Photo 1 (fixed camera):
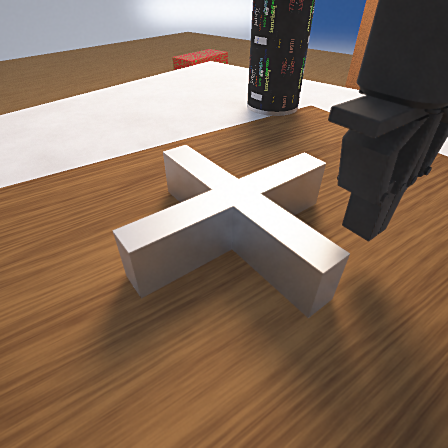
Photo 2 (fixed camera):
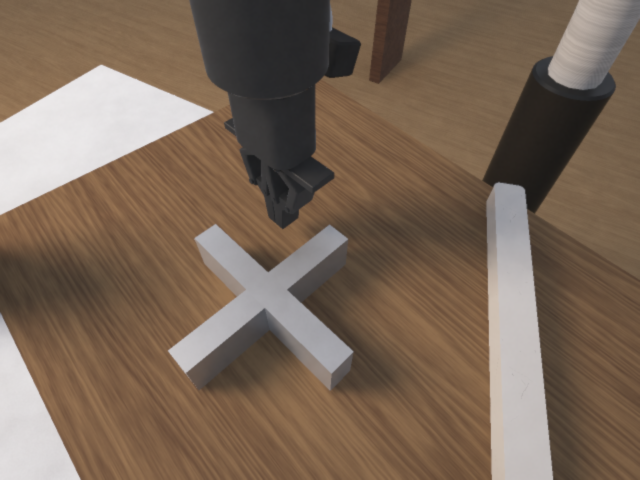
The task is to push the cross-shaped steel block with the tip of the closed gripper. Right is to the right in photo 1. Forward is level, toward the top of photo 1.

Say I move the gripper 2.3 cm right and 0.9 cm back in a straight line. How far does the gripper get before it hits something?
All the way
